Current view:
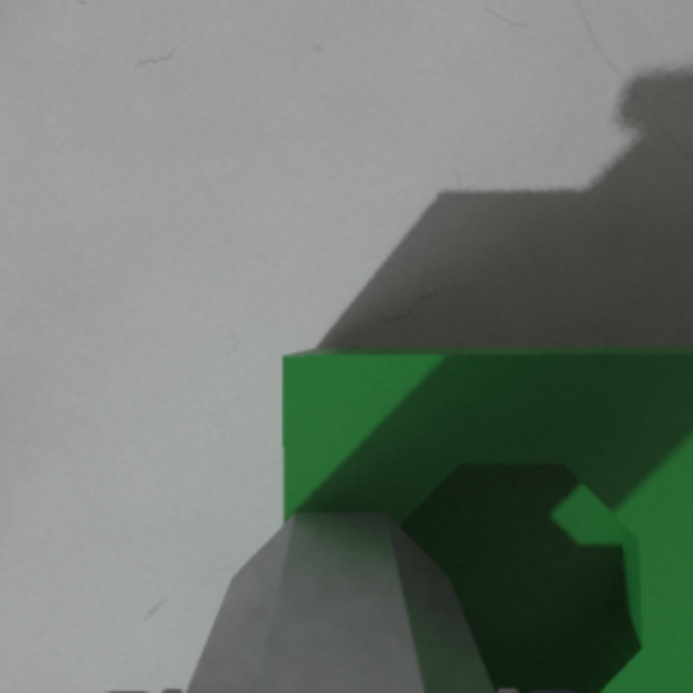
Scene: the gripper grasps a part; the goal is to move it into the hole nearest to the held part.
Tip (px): [340, 623]
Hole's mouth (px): [513, 592]
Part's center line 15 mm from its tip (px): [340, 656]
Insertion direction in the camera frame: [0.10, 0.14, 0.99]
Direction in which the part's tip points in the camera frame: [0.00, 0.14, 0.99]
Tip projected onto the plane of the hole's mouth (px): [341, 621]
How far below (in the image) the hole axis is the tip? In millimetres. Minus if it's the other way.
3
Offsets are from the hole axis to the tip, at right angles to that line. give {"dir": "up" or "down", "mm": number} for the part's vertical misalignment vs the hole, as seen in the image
{"dir": "down", "mm": 3}
